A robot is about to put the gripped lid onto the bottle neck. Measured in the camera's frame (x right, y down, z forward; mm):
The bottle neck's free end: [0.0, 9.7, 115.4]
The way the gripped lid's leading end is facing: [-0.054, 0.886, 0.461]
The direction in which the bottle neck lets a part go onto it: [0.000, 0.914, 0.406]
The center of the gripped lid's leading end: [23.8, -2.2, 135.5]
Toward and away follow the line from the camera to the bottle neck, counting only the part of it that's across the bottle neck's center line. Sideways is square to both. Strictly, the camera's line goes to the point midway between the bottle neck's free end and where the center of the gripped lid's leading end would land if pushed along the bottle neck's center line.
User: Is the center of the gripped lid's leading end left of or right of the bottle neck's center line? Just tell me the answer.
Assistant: Right

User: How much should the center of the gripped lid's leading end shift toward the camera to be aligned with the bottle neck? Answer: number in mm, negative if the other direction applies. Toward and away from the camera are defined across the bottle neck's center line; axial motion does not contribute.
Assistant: 26

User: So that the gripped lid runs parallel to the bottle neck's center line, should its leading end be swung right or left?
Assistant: Right

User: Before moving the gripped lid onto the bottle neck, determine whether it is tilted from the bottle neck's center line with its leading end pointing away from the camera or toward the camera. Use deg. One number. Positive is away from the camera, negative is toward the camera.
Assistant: 3
